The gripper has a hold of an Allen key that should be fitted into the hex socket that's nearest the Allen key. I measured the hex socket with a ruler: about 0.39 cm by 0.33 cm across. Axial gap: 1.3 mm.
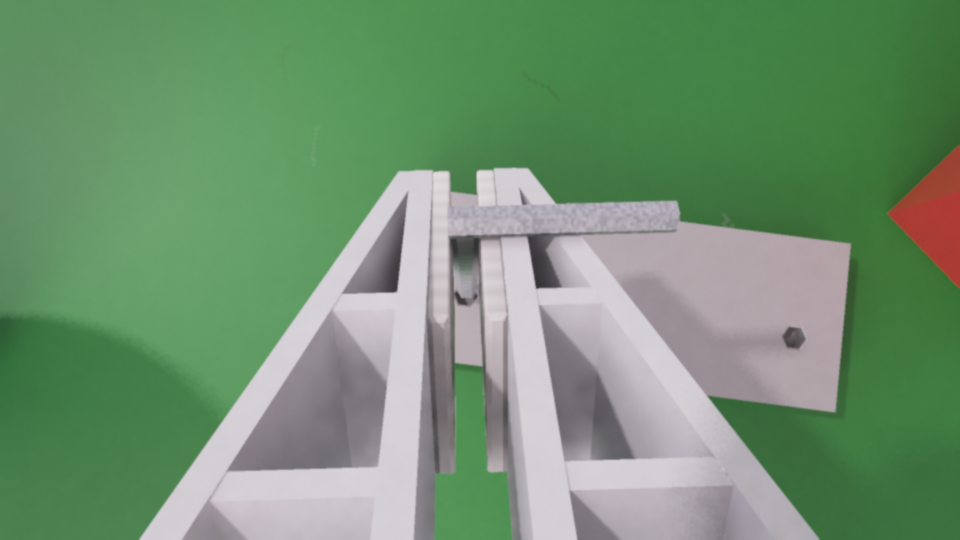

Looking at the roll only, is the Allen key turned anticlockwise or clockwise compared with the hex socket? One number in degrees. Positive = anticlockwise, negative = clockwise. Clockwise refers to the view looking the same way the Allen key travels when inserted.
9
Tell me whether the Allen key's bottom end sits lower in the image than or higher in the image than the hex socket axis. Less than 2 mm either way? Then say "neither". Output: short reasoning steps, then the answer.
Tip at (466, 289), hex socket at (466, 294)
Gap along the axis ≈ 1.3 mm
Pushed straight in, it lands at (466, 290)
Its miss has a component of 4.5 px toward the top of the picture
Scale that way ≈ 6.23 px/mm
Offset = 4.5 / 6.23 = 0.7 mm
Answer: neither
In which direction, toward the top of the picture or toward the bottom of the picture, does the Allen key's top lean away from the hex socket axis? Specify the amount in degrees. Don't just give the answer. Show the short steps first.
Tip at (466, 289)
50 mm back along its center line: (465, 233)
If it were straight, that would be at (464, 260)
The difference has a component of 26.3 px toward the top of the picture
At about 10.0 px/mm, that's 26.3 / 10.0 = 2.6 mm
Its top leans asin(2.6 / 50) = 3° that way, so its tip points toward the bottom of the picture
Answer: 3° up
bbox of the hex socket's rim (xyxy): [454, 283, 477, 305]
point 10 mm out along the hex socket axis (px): (465, 291)
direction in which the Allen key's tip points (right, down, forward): [-0.01, 0.14, 0.99]
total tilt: 3°
